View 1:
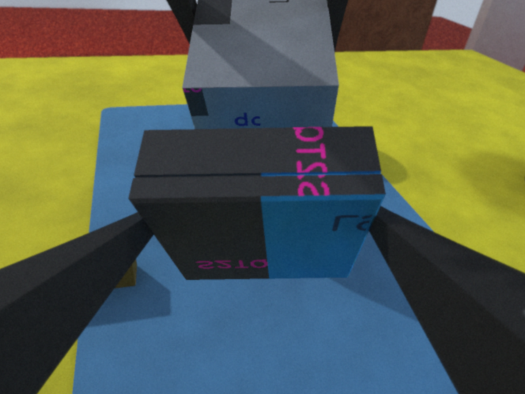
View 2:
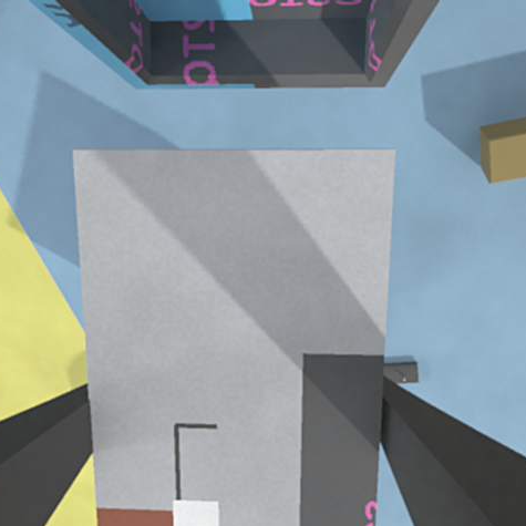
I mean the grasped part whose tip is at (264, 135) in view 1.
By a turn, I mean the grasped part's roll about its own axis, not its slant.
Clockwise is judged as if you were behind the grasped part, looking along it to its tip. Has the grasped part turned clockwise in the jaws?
No
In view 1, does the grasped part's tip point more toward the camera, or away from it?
Toward
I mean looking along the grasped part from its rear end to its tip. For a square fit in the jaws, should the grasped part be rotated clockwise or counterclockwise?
Clockwise
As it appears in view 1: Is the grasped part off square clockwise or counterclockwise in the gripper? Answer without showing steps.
Clockwise
